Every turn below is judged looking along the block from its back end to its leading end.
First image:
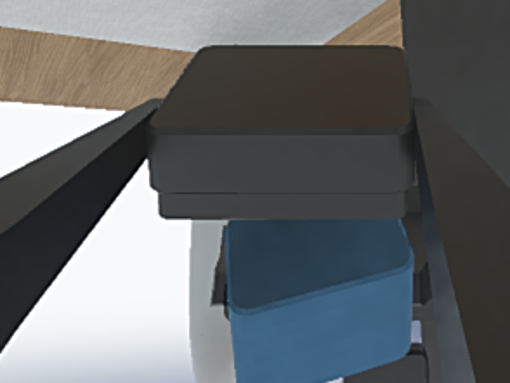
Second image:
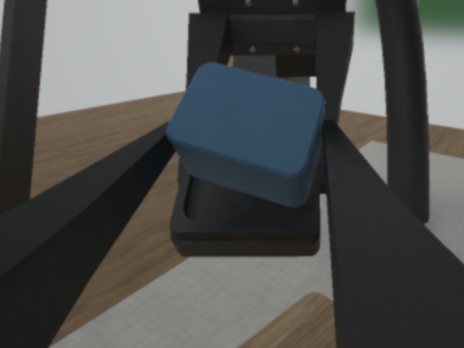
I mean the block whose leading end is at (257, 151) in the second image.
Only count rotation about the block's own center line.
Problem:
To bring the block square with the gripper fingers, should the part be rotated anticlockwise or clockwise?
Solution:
Anticlockwise
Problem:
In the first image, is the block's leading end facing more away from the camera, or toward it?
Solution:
Toward
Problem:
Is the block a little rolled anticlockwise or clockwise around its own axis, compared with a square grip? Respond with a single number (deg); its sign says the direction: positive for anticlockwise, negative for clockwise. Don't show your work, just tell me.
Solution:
-16
